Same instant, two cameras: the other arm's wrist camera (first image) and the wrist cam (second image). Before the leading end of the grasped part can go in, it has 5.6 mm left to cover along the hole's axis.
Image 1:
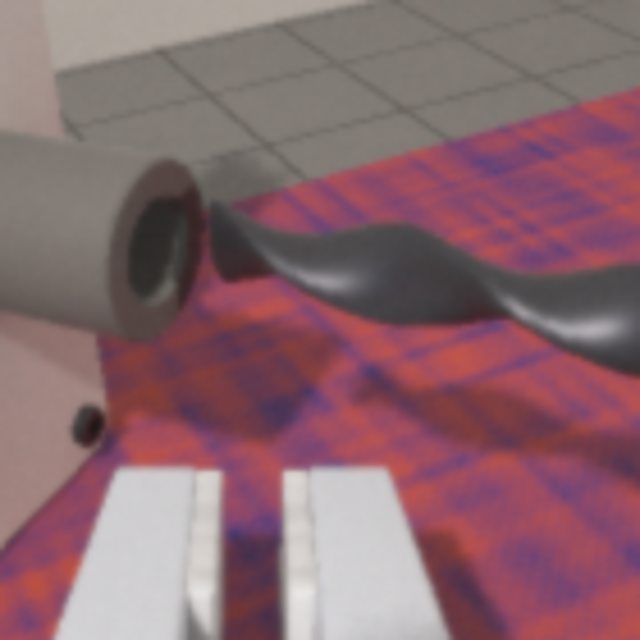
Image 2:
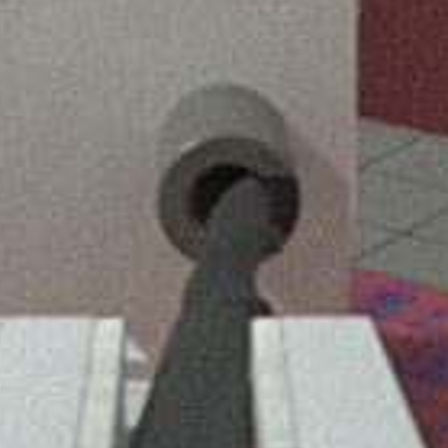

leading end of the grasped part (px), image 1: (222, 241)
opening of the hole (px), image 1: (158, 250)
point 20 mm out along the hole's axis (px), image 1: (348, 287)
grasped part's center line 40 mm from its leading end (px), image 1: (627, 316)
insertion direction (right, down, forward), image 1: [-0.88, -0.14, 0.45]
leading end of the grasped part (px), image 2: (251, 213)
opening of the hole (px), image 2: (228, 203)
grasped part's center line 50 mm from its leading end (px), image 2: (211, 367)
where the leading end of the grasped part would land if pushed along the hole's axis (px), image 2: (250, 198)
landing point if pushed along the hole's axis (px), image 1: (172, 231)
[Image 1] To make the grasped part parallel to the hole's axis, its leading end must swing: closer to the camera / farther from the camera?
closer
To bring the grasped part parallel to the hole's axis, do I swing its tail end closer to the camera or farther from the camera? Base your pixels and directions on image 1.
farther
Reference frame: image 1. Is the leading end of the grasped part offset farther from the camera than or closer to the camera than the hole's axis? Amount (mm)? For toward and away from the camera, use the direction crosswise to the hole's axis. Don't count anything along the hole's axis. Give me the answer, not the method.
farther, 1.9 mm
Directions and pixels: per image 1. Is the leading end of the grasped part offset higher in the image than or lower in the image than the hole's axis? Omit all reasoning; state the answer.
higher
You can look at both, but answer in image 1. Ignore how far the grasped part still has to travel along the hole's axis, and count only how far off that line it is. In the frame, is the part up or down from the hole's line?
It's up from the line in the frame.
